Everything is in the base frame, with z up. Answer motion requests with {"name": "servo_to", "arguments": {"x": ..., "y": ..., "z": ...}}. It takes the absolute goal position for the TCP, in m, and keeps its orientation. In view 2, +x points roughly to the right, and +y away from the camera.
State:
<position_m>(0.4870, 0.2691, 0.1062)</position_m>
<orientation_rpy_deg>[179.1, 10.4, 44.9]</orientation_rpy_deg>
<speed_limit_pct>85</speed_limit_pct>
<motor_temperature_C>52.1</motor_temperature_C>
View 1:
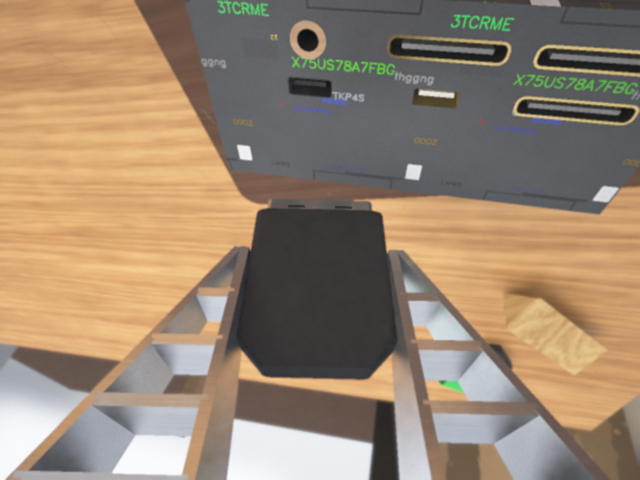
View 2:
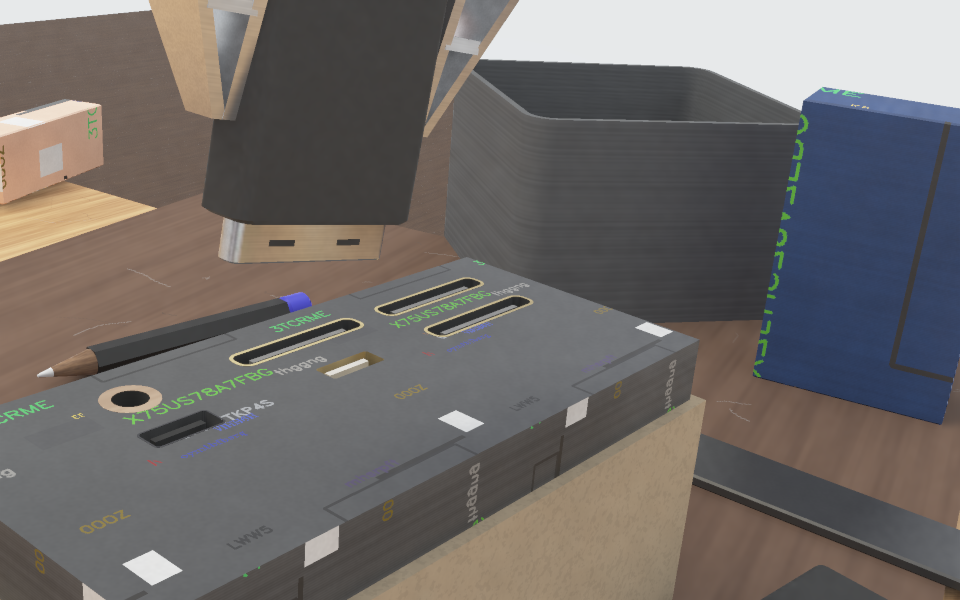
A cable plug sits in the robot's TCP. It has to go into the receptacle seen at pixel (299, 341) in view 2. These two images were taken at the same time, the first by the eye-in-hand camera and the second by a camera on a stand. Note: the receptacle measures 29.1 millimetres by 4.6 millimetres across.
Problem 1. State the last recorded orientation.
[179.1, 10.4, 44.9]
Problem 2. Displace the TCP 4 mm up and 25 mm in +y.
{"name": "servo_to", "arguments": {"x": 0.4870, "y": 0.2941, "z": 0.1102}}
